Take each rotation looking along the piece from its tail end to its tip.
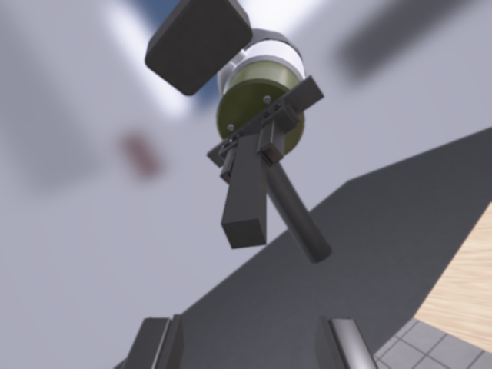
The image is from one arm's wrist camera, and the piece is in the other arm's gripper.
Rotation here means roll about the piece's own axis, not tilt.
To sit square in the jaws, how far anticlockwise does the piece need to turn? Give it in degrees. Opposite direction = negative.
-26
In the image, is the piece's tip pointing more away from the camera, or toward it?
Toward
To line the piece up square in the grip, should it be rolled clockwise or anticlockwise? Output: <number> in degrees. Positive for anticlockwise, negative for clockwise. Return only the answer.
-26
